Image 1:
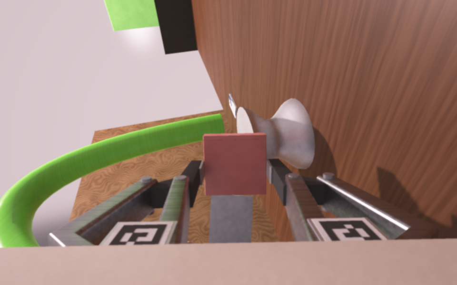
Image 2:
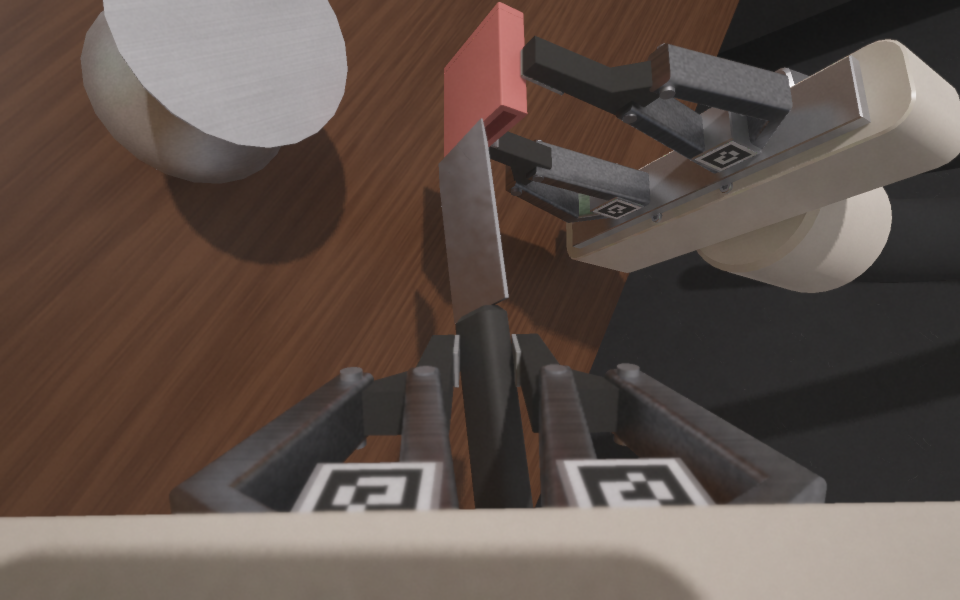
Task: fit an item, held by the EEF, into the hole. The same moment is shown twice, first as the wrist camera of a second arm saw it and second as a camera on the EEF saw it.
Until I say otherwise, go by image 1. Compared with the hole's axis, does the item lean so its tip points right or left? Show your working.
Tip at (232, 195)
20 mm back along its center line: (230, 224)
If it were straight, that would be at (232, 223)
The difference has a component of 2.0 px left
At about 1.52 px/mm, that's 2.0 / 1.52 = 1.3 mm
Its rear end leans asin(1.3 / 20) = 4° that way, so its tip points right
Answer: Right
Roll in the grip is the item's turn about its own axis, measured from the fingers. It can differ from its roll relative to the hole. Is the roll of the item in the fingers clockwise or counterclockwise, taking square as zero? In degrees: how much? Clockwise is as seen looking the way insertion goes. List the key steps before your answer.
Across its tip, its midline runs from (211, 194) to (252, 196)
Square in the fingers, that would run from (215, 191) to (250, 199)
So it's rolled about 31° clockwise
Answer: Clockwise, 31°
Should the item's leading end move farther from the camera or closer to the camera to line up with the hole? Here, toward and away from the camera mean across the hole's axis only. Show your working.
Image 1: tip at (232, 195), hole at (235, 192)
Image 2: tip at (459, 142), hole at (482, 137)
Let g be the gap along the axis, d the offset away from image 1's camera, and s the offset to the right in image 1
s ≈ -2.1 mm
In image 1 it looks 1.8 mm out along the axis: 0.94 g - 0.35 d = 1.8
In image 2 it looks -7.2 mm across the axis (right is positive): -0.85 d - 0.52 s = -7.2
Solving: g = 5.5 mm, d = 9.8 mm
Answer: Closer
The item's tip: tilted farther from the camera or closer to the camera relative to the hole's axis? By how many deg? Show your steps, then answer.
Tip at (232, 195)
20 mm back along its center line: (230, 224)
If it were straight, that would be at (232, 223)
The difference has a component of 1.2 px closer to the camera
At about 0.73 px/mm, that's 1.2 / 0.73 = 1.6 mm
Its rear end leans asin(1.6 / 20) = 5° that way, so its tip points farther from the camera
Answer: Farther, 5°
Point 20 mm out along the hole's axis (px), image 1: (235, 222)
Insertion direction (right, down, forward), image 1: [-0.02, -0.99, -0.16]
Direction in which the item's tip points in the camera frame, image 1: [0.05, -1.00, -0.08]
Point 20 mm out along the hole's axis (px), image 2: (483, 195)
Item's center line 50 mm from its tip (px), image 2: (478, 300)
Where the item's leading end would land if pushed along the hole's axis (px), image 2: (459, 126)
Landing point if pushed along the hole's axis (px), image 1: (232, 186)
